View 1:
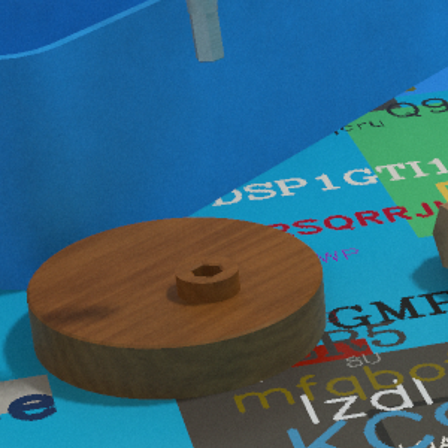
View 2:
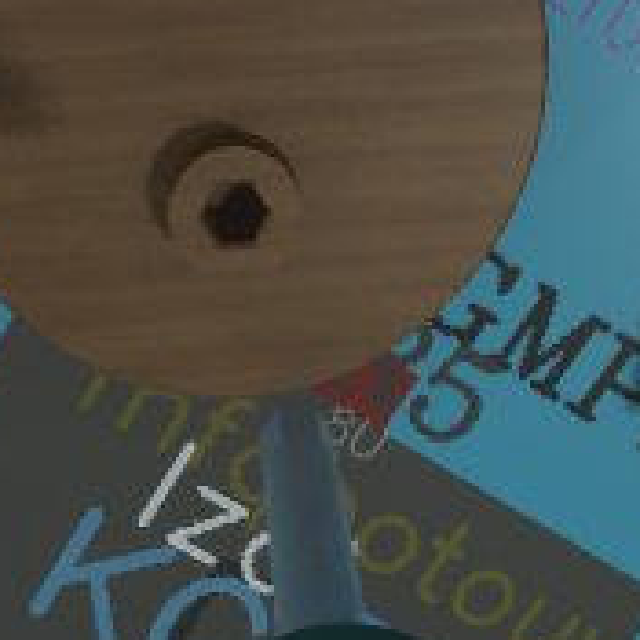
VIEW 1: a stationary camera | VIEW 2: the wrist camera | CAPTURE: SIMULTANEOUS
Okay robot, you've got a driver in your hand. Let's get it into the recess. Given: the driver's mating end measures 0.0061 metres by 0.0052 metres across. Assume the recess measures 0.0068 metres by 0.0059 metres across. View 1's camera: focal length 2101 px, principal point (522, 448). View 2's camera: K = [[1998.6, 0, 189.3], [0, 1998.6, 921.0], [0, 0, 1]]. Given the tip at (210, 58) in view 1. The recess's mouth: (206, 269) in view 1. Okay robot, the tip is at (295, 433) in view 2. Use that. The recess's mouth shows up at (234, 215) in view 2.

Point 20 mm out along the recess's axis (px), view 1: (197, 182)

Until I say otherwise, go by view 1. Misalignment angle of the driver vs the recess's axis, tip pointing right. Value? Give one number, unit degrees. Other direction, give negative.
3
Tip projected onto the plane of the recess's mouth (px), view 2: (275, 243)
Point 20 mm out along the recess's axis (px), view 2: (239, 286)
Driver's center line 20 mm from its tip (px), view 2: (307, 523)
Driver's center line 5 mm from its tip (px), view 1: (206, 34)
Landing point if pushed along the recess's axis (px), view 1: (230, 266)
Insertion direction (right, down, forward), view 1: [0.02, 0.86, 0.51]
